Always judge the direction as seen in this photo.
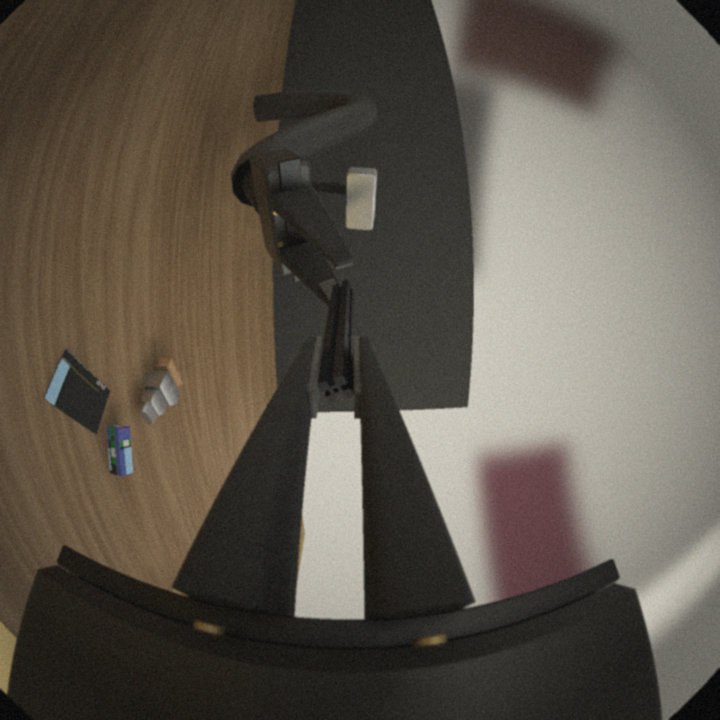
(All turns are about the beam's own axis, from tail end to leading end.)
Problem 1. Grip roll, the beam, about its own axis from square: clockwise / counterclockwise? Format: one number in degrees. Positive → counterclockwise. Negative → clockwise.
24
